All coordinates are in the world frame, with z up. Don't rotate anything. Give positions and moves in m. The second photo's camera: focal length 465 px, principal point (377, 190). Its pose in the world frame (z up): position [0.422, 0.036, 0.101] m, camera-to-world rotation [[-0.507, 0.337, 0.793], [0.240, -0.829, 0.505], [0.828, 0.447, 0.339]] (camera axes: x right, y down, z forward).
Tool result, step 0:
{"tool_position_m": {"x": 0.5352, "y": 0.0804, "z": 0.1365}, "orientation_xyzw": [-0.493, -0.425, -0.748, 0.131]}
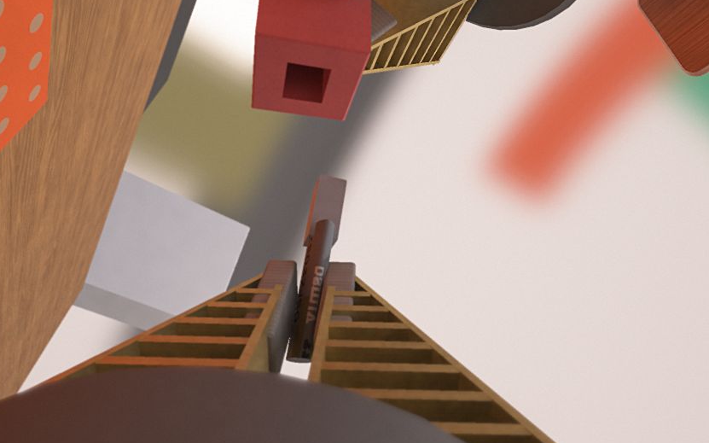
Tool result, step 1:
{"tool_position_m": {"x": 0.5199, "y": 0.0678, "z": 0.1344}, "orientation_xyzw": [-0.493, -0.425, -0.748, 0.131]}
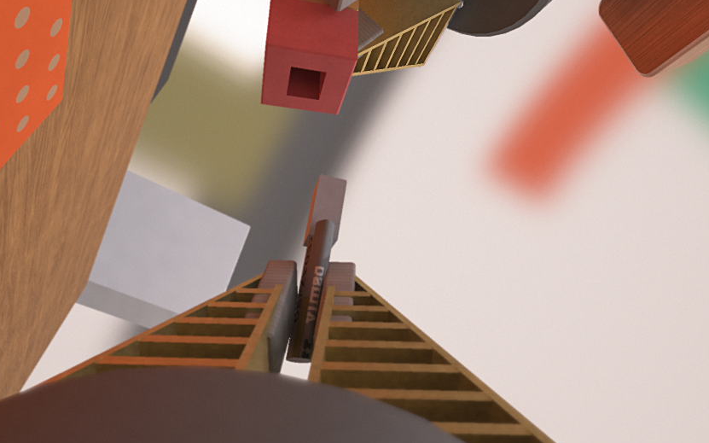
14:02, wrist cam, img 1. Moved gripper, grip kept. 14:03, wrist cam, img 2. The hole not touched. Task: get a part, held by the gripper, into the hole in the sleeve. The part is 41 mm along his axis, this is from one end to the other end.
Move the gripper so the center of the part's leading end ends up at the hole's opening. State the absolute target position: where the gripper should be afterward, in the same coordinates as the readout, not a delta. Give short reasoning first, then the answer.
Now at {"x": 0.5199, "y": 0.0678, "z": 0.1344}
Move by {"x": -0.0138, "y": 0.0120, "z": -0.0171}
x: 0.5199 - 0.0138 = 0.5061
y: 0.0678 + 0.0120 = 0.0798
z: 0.1344 - 0.0171 = 0.1173
=> {"x": 0.5061, "y": 0.0798, "z": 0.1173}
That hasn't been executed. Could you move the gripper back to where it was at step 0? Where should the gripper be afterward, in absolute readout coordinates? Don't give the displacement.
{"x": 0.5352, "y": 0.0804, "z": 0.1365}
